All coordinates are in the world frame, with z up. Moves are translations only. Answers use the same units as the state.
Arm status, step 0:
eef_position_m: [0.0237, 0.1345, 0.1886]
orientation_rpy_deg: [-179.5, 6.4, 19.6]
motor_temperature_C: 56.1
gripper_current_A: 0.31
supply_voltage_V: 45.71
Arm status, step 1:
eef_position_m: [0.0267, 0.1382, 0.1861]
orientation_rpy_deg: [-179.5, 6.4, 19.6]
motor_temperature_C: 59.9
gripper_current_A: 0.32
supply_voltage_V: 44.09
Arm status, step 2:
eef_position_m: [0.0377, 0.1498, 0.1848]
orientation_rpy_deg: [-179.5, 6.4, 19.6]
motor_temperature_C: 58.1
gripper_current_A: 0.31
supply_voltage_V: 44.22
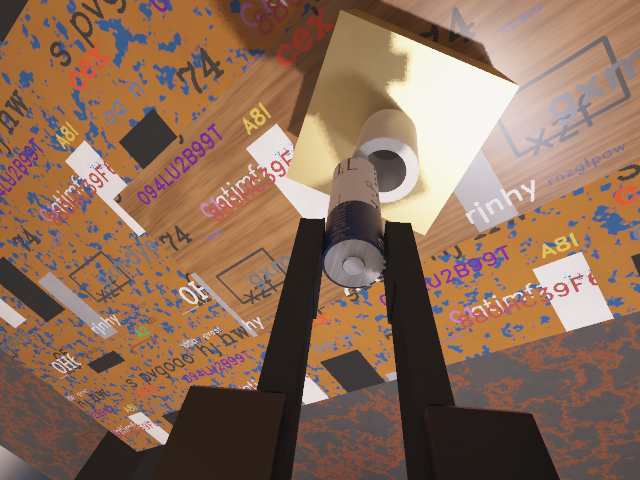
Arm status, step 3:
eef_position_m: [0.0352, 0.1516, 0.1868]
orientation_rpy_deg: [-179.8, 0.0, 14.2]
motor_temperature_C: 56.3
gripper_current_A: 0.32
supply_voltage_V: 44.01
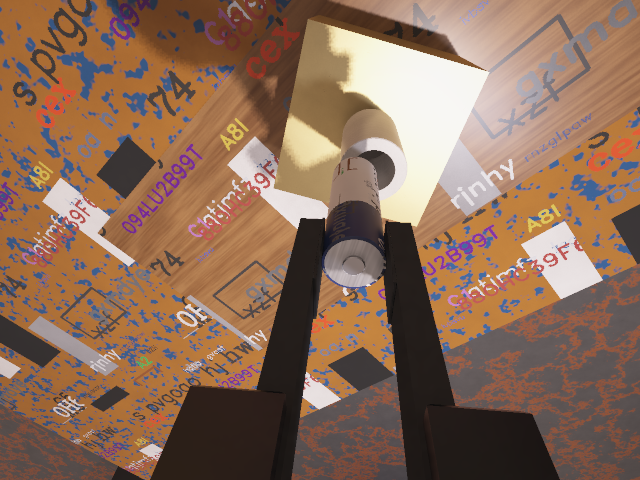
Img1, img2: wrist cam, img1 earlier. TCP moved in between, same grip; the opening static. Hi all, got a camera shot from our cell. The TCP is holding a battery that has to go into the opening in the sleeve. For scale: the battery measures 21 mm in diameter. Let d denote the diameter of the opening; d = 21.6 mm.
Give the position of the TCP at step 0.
[0.0237, 0.1345, 0.1886]

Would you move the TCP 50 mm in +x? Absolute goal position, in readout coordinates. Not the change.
[0.0852, 0.1516, 0.1868]
